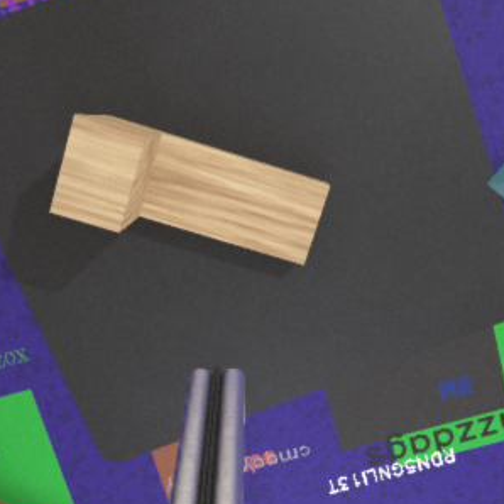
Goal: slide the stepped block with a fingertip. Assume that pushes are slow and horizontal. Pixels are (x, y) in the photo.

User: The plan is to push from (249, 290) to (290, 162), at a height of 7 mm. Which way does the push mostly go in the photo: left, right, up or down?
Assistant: up

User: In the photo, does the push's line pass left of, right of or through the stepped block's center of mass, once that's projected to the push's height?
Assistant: Right of it

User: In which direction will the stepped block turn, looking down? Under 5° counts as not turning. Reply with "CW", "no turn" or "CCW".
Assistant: CCW
